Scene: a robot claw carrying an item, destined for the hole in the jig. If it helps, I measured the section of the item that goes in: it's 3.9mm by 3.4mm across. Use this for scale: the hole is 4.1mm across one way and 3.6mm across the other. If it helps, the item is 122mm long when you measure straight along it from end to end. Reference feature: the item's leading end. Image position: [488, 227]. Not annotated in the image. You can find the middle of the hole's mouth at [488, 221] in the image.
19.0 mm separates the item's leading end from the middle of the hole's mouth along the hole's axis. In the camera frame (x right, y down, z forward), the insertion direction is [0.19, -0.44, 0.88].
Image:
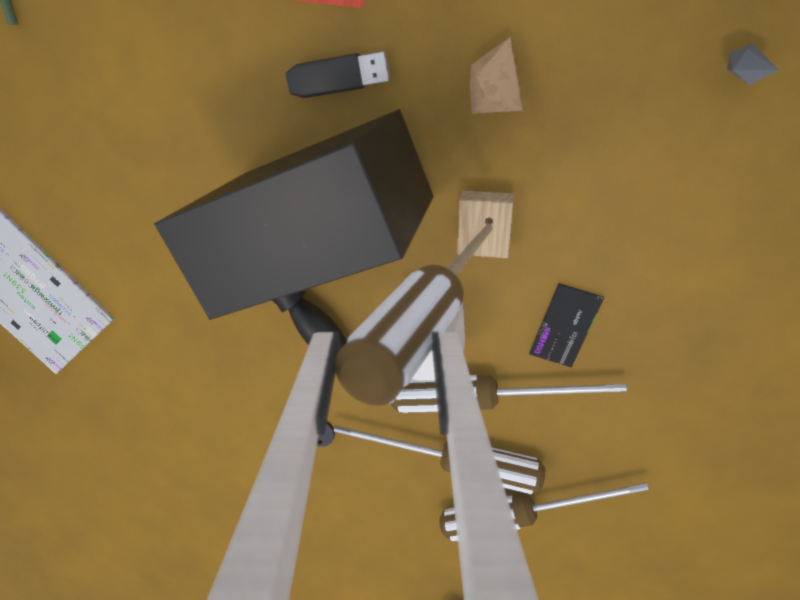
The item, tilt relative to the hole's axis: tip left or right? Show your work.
Tip at [488, 227]
50 mm back along its center line: [452, 271]
If it were straight, that would be at [480, 275]
The difference has a component of 28.3 px left
At about 2.93 px/mm, that's 28.3 / 2.93 = 9.7 mm
Its back end leans asin(9.7 / 50) = 11° that way, so its tip points right
Answer: Right
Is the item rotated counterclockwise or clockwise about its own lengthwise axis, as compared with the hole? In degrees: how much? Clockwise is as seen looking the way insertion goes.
Unclear from this view: probably between 14° counterclockwise and 42° counterclockwise. A closer look or another angle would help.
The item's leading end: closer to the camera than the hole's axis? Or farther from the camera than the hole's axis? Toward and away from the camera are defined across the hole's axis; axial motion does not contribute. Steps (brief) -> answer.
Tip at [488, 227], hole at [488, 221]
Gap along the axis ≈ 19.0 mm
Pushed straight in, it lands at [491, 214]
Its miss has a component of 7.6 px closer to the camera
Scale that way ≈ 2.15 px/mm
Offset = 7.6 / 2.15 = 3.5 mm
Answer: Closer
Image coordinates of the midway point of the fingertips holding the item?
[386, 338]
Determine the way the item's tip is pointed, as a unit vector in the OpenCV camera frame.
[0.38, -0.41, 0.83]
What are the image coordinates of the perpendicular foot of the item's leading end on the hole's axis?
[486, 235]
